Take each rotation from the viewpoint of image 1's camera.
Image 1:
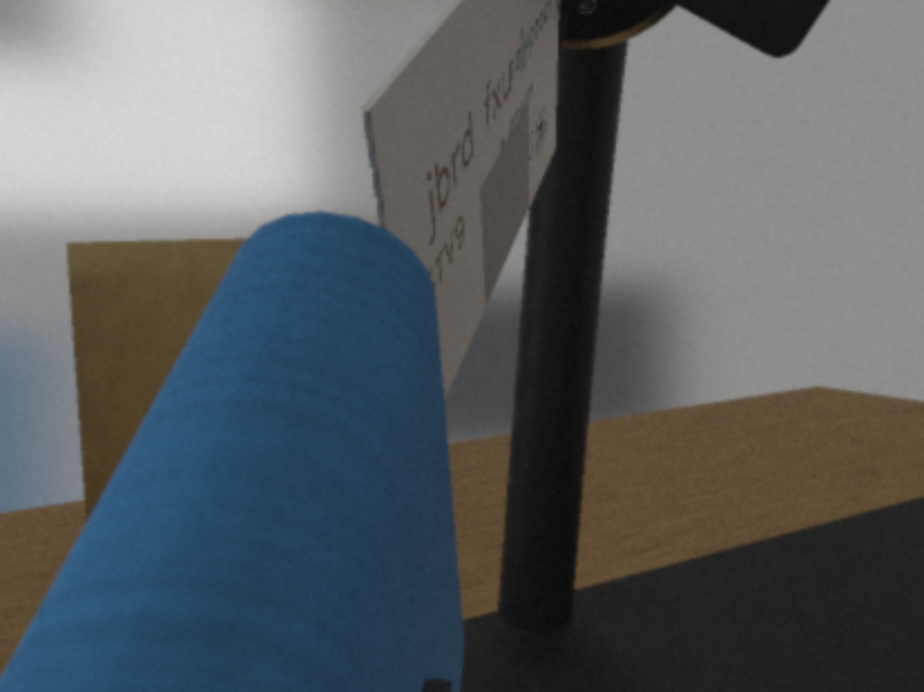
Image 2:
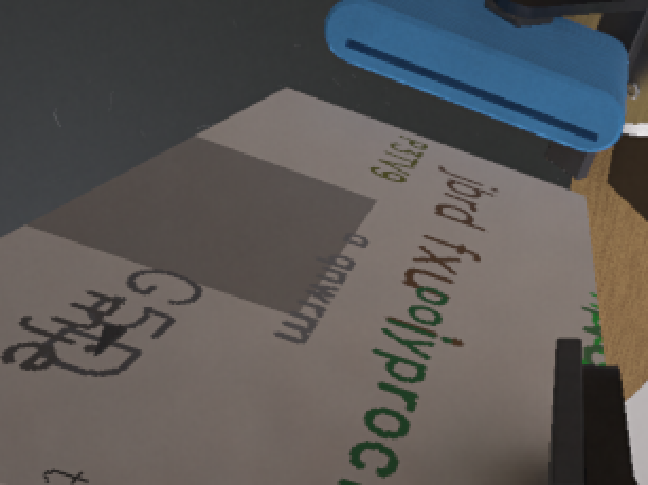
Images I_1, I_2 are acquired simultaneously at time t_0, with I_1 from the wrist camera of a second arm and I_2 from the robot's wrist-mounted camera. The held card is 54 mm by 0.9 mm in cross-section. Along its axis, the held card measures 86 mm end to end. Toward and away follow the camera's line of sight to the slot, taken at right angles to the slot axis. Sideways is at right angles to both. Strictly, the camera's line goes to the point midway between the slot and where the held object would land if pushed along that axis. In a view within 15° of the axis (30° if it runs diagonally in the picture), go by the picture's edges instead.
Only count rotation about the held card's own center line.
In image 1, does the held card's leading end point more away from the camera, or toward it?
toward
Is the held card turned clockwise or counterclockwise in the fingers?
counterclockwise
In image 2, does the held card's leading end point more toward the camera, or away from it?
away
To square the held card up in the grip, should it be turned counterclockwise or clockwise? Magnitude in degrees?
clockwise, 18 deg
